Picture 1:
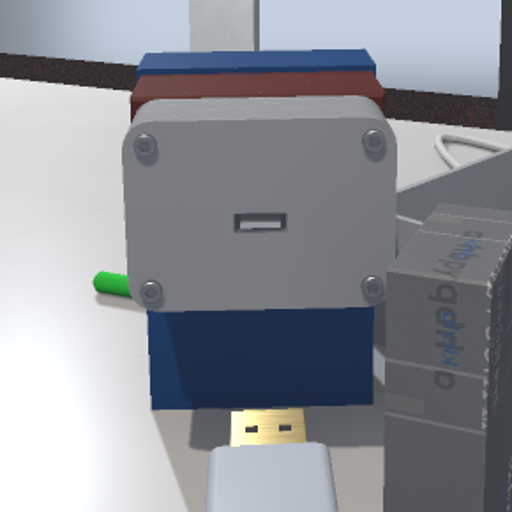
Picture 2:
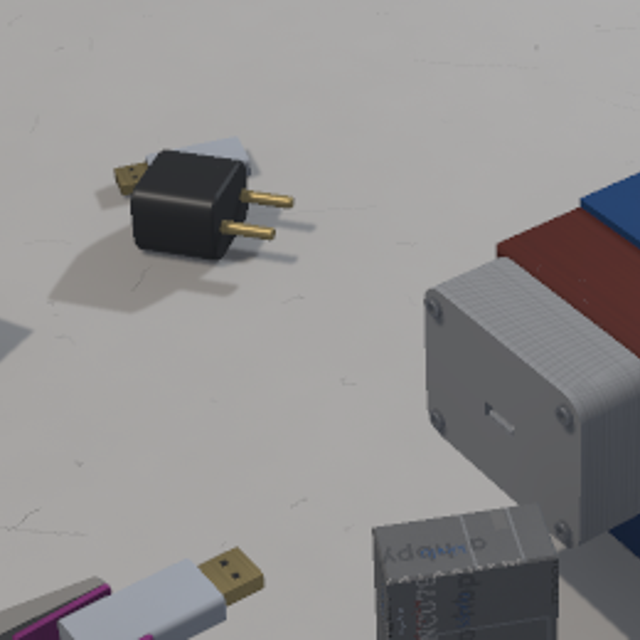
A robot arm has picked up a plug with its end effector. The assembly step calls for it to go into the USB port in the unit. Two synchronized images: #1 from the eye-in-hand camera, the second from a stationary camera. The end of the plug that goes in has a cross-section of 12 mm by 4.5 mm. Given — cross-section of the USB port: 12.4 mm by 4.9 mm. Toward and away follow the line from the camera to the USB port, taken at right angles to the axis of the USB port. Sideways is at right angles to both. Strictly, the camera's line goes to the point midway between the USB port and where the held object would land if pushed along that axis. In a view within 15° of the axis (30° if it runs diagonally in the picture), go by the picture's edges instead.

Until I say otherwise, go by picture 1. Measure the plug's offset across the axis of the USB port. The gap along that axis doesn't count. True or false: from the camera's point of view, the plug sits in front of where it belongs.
False
